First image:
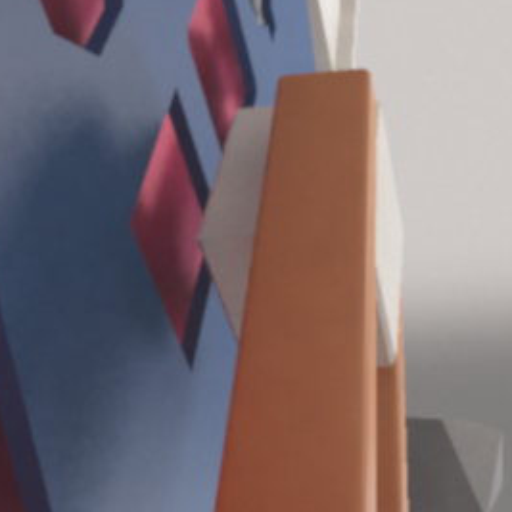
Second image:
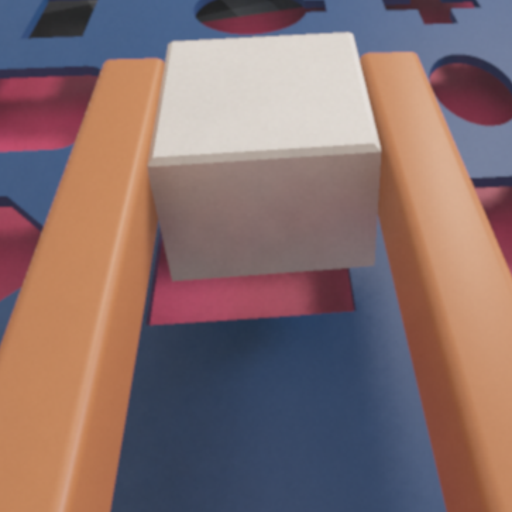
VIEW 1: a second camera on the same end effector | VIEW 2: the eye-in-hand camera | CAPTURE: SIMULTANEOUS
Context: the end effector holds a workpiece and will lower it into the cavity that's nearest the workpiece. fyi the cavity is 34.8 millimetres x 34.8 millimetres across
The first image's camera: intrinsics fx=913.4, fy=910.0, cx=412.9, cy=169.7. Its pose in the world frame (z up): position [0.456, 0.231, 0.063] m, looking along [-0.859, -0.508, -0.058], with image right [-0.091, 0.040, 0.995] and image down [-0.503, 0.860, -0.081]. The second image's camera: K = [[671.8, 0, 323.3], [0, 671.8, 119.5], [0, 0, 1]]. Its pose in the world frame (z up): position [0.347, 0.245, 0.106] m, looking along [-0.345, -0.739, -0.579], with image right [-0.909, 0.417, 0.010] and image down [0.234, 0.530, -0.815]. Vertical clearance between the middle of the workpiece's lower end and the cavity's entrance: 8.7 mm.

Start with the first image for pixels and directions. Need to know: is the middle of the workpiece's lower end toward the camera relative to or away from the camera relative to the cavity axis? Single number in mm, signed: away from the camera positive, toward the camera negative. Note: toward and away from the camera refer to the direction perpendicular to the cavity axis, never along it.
+2.9
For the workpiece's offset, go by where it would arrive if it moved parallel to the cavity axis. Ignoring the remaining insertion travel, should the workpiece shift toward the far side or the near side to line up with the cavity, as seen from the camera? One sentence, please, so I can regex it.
It should shift toward the near side.
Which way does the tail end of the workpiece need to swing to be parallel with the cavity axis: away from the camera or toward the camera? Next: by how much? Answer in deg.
away, 2.4 degrees
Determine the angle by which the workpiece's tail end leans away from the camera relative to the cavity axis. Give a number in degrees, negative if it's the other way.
-2.4
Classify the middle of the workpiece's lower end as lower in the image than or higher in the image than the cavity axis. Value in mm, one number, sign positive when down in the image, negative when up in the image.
+2.8
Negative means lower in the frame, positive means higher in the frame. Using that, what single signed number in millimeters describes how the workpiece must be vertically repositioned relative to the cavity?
+2.8 mm
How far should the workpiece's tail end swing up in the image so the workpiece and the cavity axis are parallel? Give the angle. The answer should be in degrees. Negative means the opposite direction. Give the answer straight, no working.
+0.6
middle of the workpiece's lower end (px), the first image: (239, 239)
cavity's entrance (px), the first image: (183, 227)
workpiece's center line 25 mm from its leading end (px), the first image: (382, 230)
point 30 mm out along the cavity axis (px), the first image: (358, 214)
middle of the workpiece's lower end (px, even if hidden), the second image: (271, 205)
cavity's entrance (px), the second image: (251, 242)
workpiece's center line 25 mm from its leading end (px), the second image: (263, 92)
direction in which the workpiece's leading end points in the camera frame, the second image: [0.01, 0.79, 0.61]
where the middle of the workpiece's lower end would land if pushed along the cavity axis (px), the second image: (273, 240)
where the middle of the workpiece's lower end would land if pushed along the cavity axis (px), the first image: (189, 243)
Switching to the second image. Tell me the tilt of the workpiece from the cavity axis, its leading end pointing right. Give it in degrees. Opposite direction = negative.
+1.3
